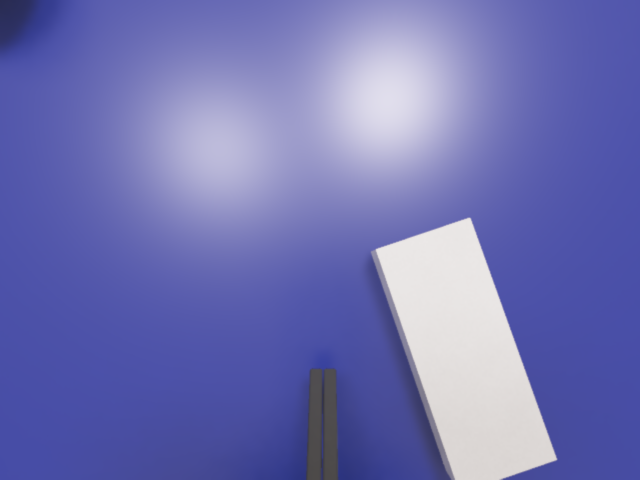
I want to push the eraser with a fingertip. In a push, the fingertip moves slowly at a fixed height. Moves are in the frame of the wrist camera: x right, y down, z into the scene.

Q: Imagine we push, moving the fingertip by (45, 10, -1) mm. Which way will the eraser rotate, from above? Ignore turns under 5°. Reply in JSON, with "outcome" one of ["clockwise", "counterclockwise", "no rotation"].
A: {"outcome": "counterclockwise"}
